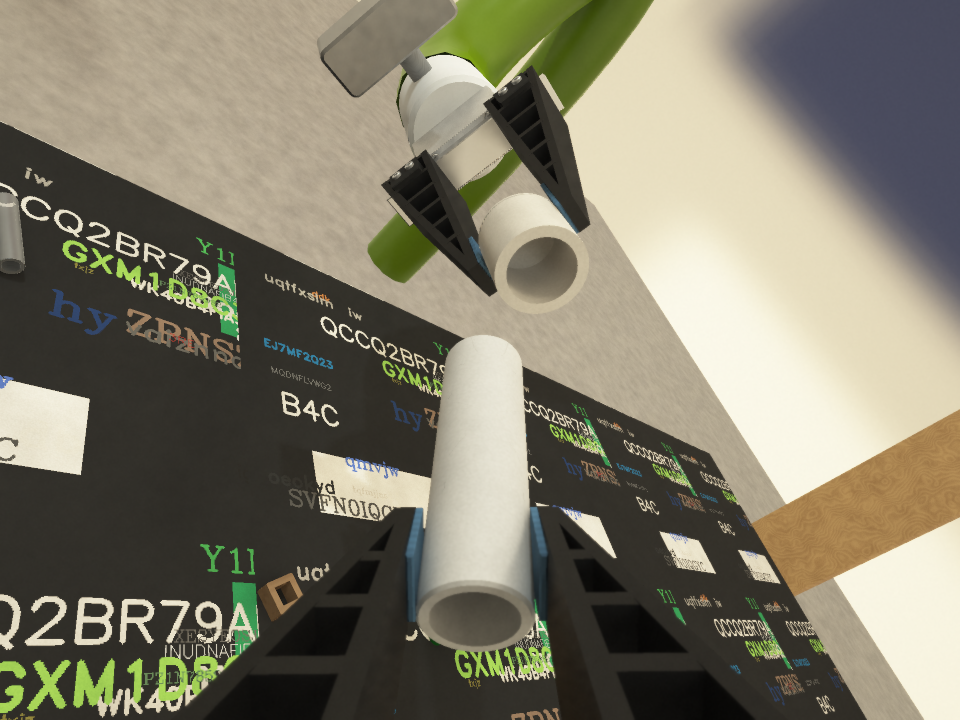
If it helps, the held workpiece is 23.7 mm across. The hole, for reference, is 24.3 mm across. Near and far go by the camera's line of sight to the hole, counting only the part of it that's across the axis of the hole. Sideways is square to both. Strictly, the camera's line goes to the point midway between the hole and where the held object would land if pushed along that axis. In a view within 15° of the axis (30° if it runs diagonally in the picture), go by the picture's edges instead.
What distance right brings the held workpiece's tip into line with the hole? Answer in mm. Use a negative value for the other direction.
29
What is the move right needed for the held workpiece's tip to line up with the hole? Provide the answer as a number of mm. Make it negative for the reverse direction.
29
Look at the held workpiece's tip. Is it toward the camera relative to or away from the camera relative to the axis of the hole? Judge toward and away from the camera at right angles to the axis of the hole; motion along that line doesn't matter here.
away
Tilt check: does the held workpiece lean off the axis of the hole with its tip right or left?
right
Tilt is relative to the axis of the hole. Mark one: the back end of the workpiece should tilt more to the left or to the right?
right
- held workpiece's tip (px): (483, 367)
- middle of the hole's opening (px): (542, 271)
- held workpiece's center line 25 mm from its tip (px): (481, 420)
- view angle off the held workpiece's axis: 36 degrees
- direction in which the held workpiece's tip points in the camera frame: [0.02, -0.57, 0.82]
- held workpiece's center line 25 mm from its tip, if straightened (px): (500, 418)
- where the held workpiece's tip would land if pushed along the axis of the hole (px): (469, 324)
